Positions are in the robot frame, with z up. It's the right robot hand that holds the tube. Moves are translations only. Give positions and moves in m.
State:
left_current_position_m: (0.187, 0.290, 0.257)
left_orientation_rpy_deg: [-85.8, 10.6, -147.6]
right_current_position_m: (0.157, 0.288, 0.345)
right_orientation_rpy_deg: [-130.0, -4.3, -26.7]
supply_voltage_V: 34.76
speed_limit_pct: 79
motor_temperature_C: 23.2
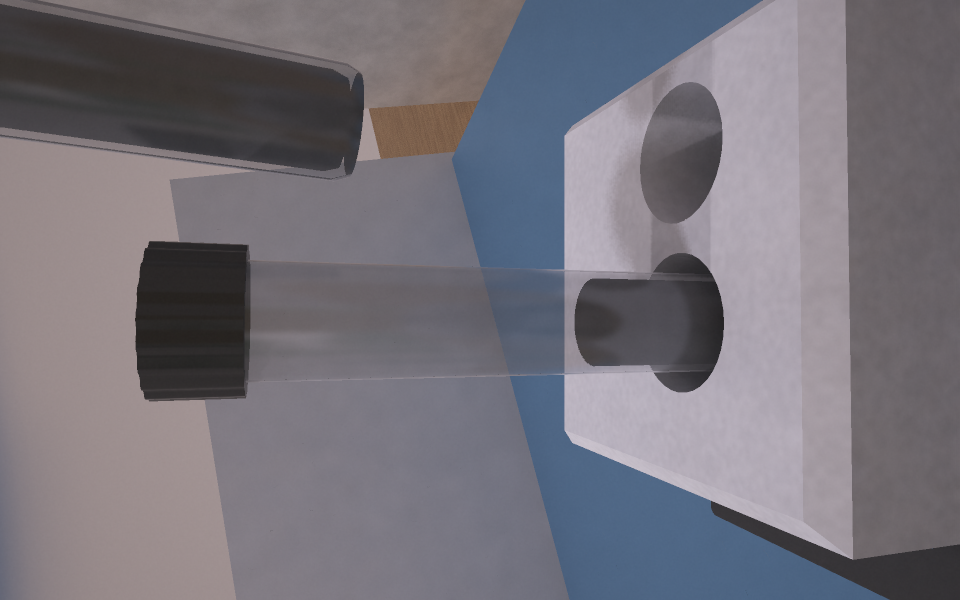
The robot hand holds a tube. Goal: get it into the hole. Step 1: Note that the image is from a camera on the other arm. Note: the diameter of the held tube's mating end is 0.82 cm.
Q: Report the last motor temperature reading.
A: 23.2 C
